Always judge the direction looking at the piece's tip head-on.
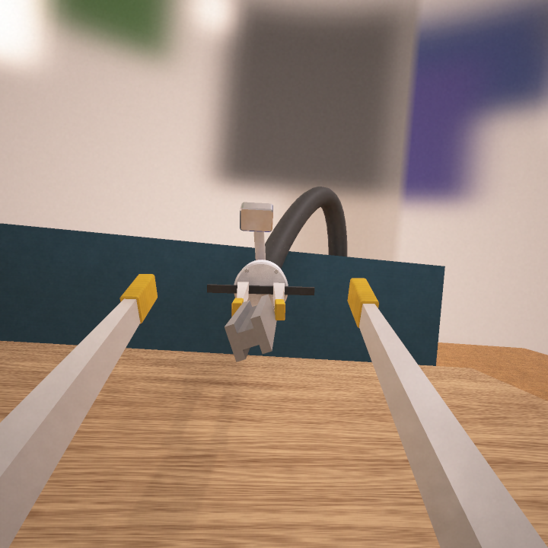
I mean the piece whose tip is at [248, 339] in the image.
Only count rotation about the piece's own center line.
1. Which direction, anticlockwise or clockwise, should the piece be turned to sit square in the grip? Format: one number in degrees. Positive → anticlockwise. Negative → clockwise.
-20
